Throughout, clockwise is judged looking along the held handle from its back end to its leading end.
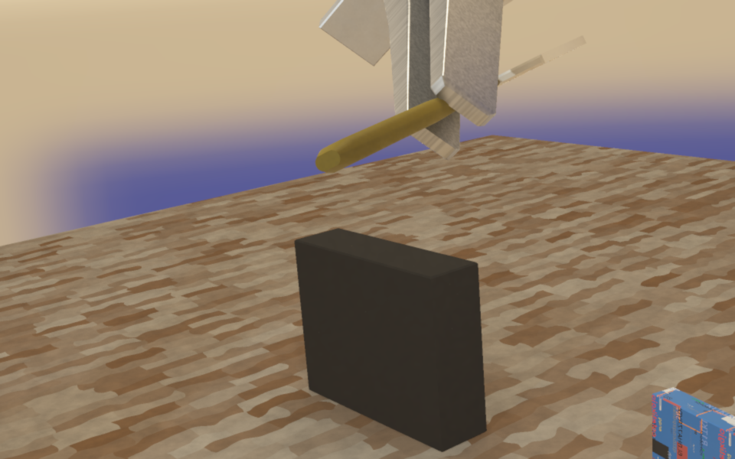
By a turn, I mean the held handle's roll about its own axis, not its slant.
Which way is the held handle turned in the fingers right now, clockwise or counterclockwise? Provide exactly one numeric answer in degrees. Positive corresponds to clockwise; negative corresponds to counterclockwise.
-18
